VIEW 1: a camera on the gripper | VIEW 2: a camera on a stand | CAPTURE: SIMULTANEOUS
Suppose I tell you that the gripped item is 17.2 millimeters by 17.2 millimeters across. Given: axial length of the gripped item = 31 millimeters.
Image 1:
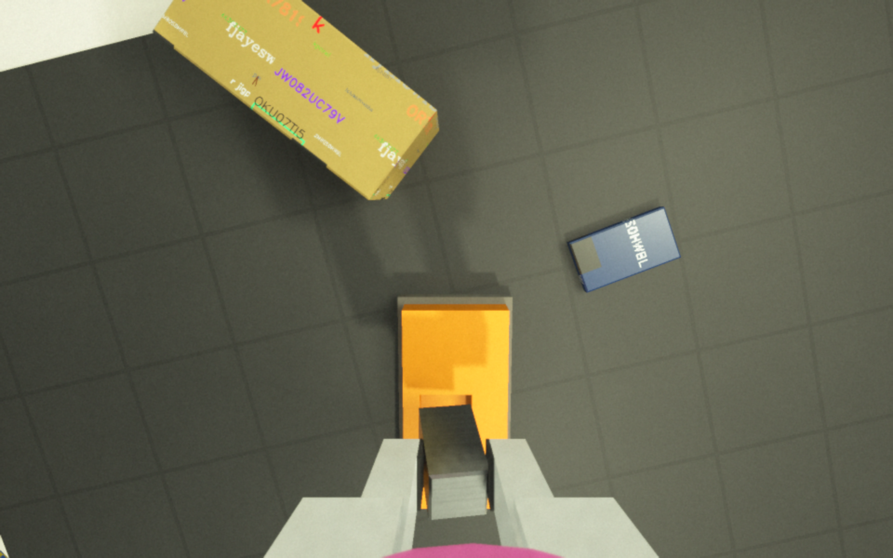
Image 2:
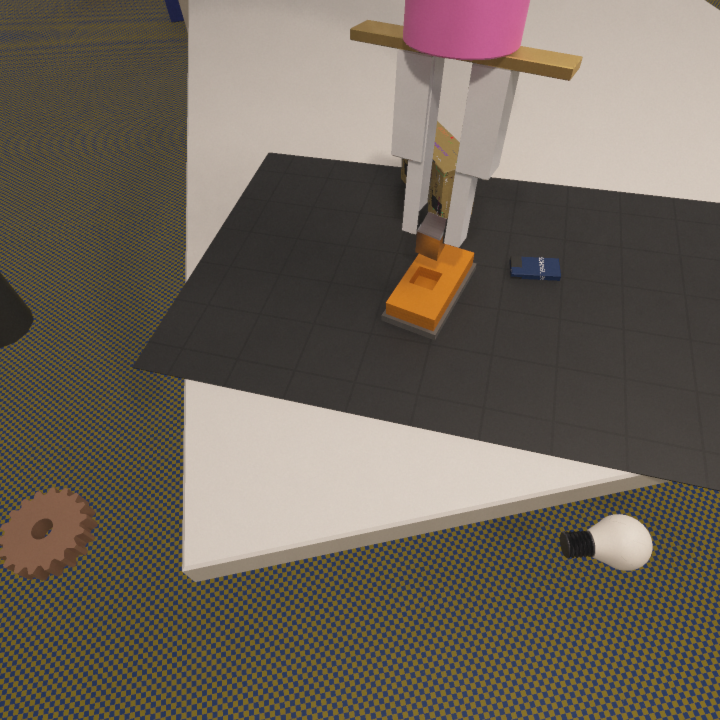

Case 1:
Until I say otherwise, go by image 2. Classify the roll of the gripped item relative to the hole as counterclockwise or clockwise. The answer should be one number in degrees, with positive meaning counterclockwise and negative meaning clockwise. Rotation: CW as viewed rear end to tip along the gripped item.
0

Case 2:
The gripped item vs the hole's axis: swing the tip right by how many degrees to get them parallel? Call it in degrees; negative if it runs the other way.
1

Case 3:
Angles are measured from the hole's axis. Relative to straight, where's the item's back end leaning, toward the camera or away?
It's leaning toward the camera.

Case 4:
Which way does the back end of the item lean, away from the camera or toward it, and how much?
Toward the camera, 19 degrees.

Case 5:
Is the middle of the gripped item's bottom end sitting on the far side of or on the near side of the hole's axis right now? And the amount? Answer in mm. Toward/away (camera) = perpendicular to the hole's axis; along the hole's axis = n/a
far side, 7.5 mm

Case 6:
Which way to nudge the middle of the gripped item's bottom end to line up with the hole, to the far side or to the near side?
near side
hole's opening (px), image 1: [445, 419]
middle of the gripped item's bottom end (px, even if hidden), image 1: [444, 425]
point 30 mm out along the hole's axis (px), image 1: [445, 455]
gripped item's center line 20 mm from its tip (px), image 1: [453, 469]
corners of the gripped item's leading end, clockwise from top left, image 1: [420, 408], [467, 404], [466, 441], [420, 445]
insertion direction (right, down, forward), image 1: [0.00, -0.14, 0.99]
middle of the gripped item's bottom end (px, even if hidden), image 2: [431, 247]
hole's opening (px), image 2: [425, 278]
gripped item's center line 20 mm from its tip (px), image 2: [432, 233]
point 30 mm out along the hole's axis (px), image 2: [427, 248]
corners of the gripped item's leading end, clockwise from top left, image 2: [425, 235], [445, 243], [436, 260], [416, 252]
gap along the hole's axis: 24.0 mm
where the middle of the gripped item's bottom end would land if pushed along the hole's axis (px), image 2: [429, 271]
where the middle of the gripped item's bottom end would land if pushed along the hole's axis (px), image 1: [444, 399]
